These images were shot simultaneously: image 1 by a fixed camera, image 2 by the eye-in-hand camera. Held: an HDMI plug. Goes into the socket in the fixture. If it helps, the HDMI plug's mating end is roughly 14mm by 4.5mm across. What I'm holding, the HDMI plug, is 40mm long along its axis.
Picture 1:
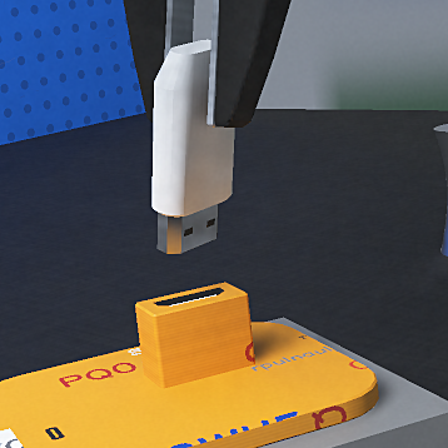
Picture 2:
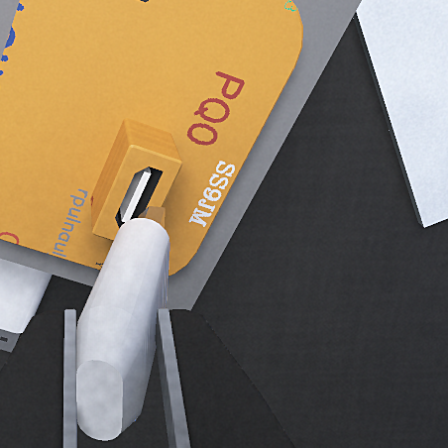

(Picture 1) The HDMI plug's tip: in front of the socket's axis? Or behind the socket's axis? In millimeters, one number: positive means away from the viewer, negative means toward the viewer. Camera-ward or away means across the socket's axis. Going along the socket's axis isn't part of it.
3.4
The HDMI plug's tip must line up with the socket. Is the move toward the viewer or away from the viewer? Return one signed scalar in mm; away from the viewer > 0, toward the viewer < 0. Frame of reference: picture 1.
-3.4
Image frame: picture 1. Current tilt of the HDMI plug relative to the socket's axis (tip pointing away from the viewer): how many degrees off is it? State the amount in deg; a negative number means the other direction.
13
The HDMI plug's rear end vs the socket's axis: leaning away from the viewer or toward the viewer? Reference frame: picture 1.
toward
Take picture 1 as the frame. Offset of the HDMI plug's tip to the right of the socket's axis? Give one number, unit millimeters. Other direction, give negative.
1.2
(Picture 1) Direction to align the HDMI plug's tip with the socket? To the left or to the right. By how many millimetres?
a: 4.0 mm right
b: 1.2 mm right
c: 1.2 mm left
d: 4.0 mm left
c
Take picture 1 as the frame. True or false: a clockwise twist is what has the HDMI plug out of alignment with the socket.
False
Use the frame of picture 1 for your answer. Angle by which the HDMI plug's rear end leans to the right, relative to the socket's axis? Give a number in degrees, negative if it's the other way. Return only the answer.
8
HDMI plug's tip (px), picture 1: (191, 243)
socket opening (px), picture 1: (191, 297)
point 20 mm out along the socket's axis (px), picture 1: (179, 197)
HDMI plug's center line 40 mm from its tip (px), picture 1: (197, 48)
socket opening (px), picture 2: (136, 199)
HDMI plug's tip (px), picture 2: (150, 242)
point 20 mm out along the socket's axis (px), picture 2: (147, 257)
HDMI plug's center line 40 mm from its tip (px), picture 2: (99, 399)
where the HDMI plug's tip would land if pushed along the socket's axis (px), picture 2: (144, 214)
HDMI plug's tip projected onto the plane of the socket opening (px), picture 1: (196, 292)
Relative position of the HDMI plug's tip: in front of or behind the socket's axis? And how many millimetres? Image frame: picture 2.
behind, 3.5 mm
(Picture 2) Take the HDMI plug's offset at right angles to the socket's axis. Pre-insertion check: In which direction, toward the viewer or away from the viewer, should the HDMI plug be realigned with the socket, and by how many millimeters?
Toward the viewer, 3.5 mm
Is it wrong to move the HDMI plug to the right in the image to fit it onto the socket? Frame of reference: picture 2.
Yes
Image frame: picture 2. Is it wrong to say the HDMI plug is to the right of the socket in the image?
No
